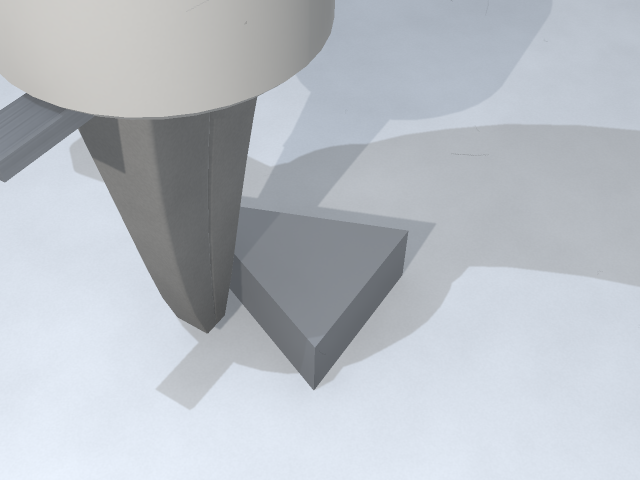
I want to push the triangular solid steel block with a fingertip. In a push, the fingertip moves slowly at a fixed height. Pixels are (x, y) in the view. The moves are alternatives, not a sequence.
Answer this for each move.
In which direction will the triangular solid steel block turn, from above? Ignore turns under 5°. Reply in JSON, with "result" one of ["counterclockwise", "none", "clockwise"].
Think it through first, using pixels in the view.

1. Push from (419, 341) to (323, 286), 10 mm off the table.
Center of mass: (301, 277)
Looking along the push, its line passes 1 mm right of the center of mass.
That leaves almost no lever to turn it.
Answer: {"result": "none"}

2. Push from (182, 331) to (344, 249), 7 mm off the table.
Center of mass: (301, 277)
Looking along the push, its line passes 5 mm left of the center of mass.
Pushing on the left turns it clockwise.
Answer: {"result": "clockwise"}
